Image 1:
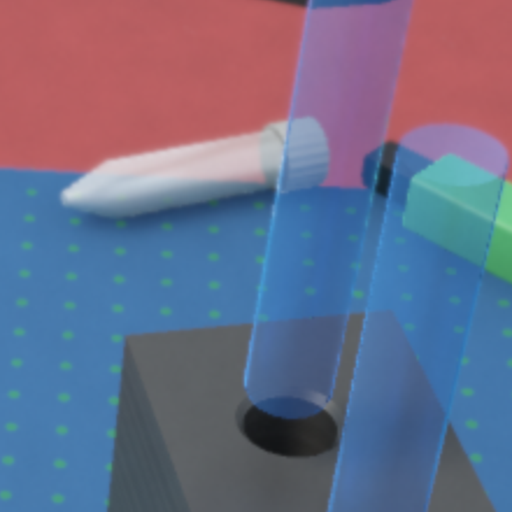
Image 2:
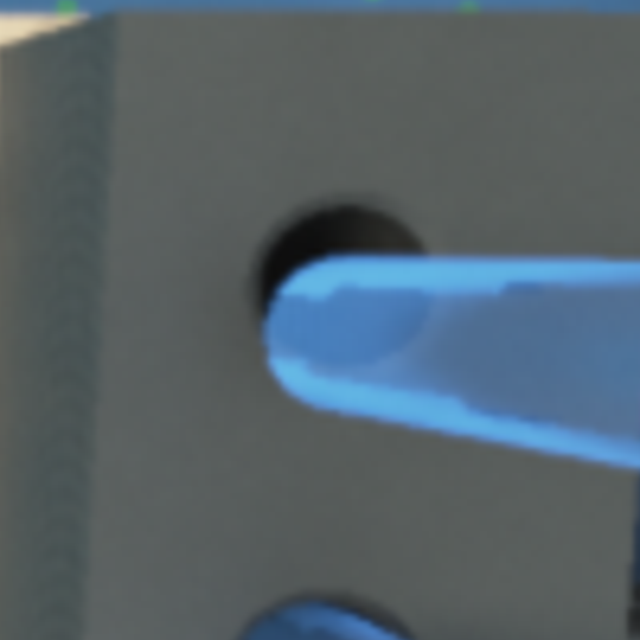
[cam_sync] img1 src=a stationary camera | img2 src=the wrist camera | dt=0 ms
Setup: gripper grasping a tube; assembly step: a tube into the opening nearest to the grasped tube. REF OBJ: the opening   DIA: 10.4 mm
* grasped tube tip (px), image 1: (286, 393)
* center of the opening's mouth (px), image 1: (291, 420)
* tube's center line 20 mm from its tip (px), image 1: (315, 239)
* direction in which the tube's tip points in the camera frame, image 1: [-0.01, 0.74, 0.68]
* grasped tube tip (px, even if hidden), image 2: (342, 333)
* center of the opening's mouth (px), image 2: (350, 287)
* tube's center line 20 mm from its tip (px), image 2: (470, 346)
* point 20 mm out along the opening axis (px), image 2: (463, 301)
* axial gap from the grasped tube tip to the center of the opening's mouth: 6 mm
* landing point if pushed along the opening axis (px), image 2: (311, 328)
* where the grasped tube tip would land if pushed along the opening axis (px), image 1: (279, 438)
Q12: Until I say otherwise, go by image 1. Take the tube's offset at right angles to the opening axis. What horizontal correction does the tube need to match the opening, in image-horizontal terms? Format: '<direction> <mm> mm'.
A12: right 1 mm
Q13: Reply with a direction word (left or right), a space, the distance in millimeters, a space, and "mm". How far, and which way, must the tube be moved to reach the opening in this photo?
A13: right 1 mm
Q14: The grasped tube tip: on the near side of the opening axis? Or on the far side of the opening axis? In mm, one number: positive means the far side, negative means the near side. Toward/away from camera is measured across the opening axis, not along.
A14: -3
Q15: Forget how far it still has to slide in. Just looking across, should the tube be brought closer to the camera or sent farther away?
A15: farther away
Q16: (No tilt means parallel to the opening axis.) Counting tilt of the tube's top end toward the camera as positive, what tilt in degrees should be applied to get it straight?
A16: 2°
